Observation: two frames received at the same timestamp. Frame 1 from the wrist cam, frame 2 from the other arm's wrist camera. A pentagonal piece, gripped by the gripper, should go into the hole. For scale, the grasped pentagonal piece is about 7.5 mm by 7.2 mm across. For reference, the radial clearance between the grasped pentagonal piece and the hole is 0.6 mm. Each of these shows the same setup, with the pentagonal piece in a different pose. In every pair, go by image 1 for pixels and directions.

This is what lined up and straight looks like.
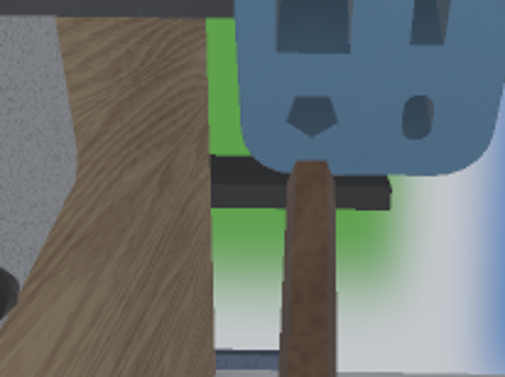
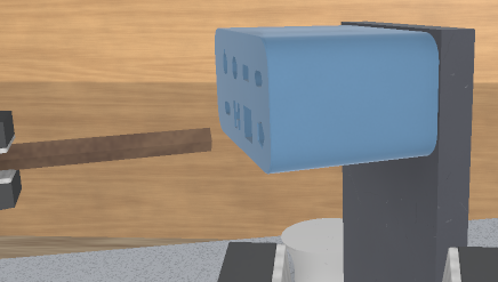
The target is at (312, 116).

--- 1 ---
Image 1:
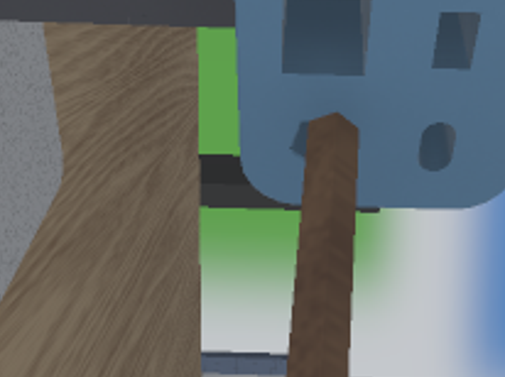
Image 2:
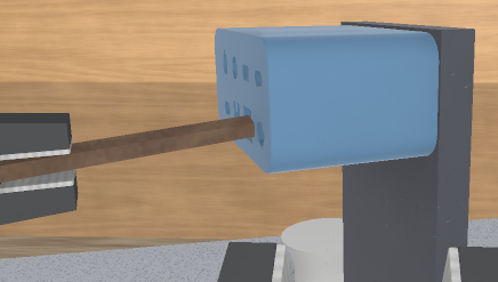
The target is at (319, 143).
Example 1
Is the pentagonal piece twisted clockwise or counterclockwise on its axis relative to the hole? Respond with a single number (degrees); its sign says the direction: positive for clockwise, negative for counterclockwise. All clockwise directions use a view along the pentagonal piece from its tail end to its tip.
-28.7

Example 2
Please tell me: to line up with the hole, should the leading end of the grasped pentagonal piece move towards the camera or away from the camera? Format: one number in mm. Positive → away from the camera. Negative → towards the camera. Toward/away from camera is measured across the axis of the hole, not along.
4

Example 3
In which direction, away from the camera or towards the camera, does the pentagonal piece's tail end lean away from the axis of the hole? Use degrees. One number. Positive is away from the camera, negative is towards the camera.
10.1

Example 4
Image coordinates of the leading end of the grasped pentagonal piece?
(332, 130)

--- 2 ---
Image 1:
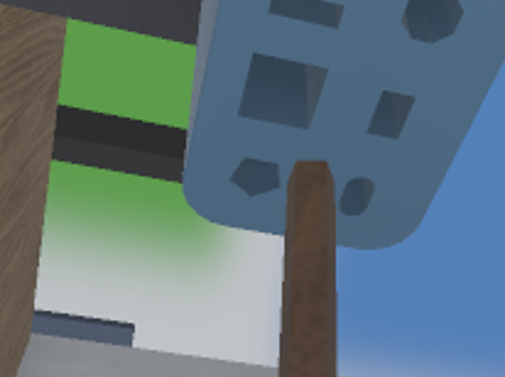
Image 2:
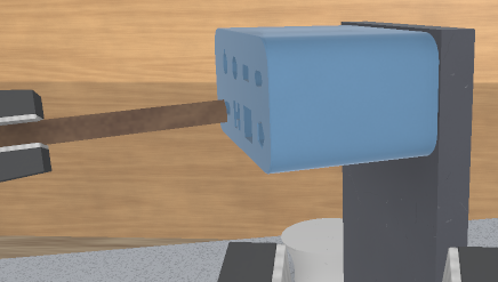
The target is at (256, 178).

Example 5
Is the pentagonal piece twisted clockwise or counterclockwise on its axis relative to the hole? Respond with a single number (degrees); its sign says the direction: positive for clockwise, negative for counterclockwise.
-14.7

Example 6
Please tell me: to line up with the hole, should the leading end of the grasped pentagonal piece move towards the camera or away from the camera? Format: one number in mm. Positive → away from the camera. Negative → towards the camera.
8

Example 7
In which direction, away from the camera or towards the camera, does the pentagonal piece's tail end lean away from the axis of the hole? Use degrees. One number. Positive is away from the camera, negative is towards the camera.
-1.7

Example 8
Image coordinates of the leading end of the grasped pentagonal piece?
(311, 176)

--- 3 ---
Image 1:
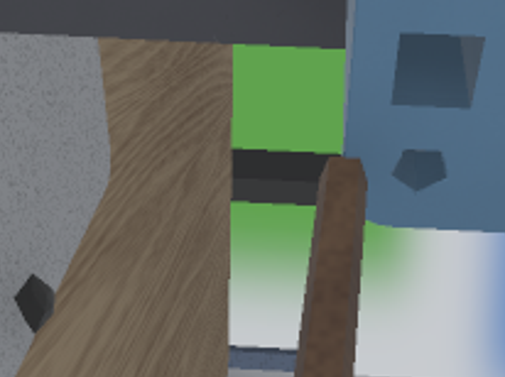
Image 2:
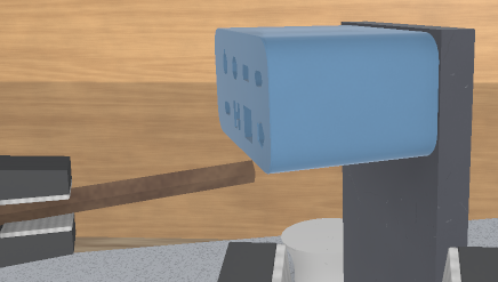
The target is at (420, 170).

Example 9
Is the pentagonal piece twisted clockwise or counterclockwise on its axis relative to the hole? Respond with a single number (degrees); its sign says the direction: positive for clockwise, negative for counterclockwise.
-1.2

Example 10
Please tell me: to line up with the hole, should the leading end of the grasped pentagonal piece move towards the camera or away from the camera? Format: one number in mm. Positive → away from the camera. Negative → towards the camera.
2

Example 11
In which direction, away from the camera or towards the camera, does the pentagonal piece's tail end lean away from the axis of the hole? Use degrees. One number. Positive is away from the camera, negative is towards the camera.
0.3

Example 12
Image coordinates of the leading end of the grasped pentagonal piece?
(344, 173)
